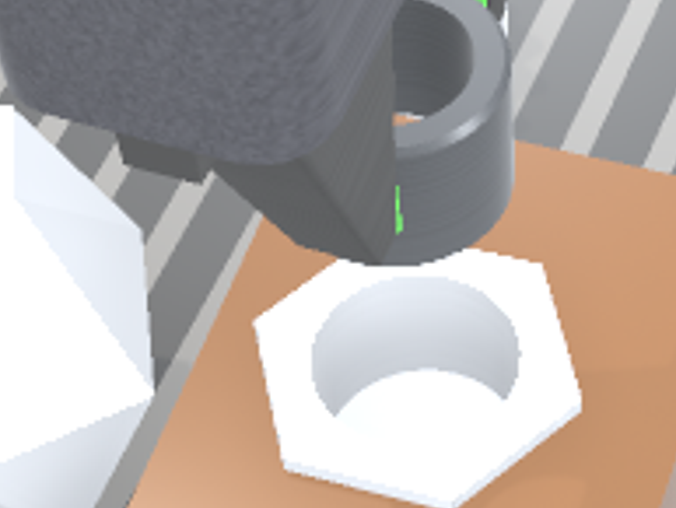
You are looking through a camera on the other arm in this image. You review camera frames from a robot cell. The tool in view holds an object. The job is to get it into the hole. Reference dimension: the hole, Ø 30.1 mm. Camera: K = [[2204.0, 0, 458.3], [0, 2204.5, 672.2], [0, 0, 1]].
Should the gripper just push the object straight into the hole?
Yes. It's lined up and straight, so guide it straight in.

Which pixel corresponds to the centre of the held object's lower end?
(397, 176)

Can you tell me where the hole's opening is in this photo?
(415, 357)

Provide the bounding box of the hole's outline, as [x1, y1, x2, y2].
[309, 274, 520, 445]

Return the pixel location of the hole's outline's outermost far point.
(407, 274)

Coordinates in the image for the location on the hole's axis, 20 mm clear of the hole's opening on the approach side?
(406, 267)

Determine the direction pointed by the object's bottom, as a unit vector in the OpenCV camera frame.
[0.04, 0.49, 0.87]

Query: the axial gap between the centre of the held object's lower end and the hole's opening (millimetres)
37.9 mm

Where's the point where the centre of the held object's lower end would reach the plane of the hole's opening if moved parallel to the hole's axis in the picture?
(414, 357)

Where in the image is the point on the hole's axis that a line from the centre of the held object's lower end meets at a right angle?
(397, 176)
